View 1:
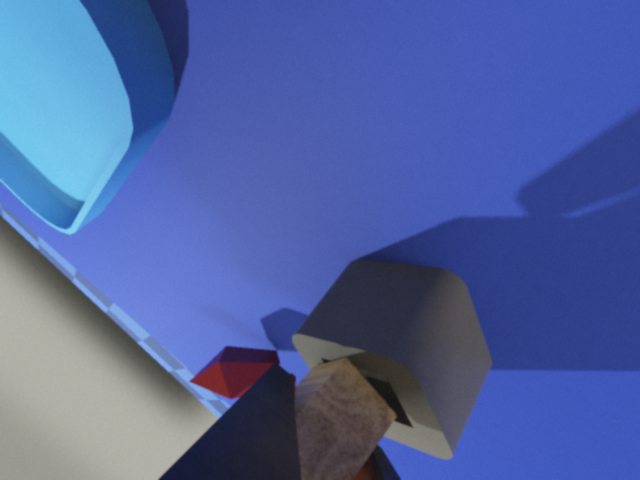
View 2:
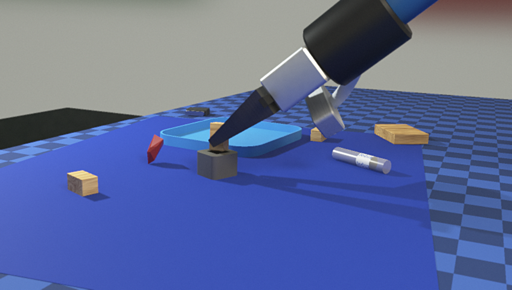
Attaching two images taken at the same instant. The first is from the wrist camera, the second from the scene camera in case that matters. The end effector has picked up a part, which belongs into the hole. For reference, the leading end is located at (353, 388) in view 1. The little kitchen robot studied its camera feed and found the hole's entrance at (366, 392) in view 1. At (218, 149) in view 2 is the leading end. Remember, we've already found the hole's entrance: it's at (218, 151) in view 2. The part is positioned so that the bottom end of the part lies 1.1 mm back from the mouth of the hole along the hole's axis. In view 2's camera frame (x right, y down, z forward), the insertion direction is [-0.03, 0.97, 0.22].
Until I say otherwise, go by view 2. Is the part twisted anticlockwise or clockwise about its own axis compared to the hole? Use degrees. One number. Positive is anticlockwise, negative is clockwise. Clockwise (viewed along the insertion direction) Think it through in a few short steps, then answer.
Across its leading end, its midline runs from (212, 149) to (225, 150)
Matched to the hole, that would run from (214, 149) to (223, 150)
So it's rolled about 30° anticlockwise
Answer: +30

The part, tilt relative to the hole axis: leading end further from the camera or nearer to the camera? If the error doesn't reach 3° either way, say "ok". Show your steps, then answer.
If it were straight, the part would be seen about 77° from end-on
It's seen about 83° from end-on
Its rear end leans 83 - 77 = 6° further from the camera, so its leading end points nearer to the camera
Answer: nearer

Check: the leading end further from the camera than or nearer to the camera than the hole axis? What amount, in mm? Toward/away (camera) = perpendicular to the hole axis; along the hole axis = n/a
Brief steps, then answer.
View 2: leading end at (218, 149), hole at (218, 151)
View 1: leading end at (353, 388), hole at (366, 392)
Let g be the gap along the axis, d the offset away from view 2's camera, and s the offset to the right in view 2
s ≈ 0.5 mm
In view 2 it looks 1.7 mm out along the axis: 0.97 g + 0.23 d = 1.7
In view 1 it looks -2.7 mm across the axis (right is positive): -1.0 d + 0.03 s = -2.7
Solving: g = 1.1 mm, d = 2.7 mm
Answer: 2.7 mm further

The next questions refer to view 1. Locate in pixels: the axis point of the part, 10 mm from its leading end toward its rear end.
(325, 423)

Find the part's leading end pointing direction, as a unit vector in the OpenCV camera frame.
[0.63, -0.55, 0.55]

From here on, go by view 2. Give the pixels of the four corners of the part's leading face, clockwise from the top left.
(209, 150), (215, 148), (227, 149), (222, 151)

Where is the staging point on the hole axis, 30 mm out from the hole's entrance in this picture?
(218, 123)

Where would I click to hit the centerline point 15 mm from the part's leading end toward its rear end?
(219, 135)

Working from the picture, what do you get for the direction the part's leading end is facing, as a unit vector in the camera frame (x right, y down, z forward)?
[-0.05, 0.99, 0.11]

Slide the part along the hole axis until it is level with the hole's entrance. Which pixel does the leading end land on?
(218, 150)

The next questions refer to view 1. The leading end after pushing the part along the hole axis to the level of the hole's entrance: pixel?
(356, 384)

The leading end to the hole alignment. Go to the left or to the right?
right

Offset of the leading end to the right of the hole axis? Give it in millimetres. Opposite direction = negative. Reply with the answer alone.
-2.7
